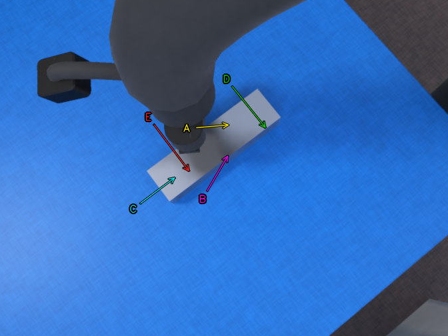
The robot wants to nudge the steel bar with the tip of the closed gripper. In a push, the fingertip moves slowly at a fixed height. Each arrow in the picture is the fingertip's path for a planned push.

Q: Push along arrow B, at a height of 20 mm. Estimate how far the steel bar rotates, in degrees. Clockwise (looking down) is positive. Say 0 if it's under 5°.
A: 0
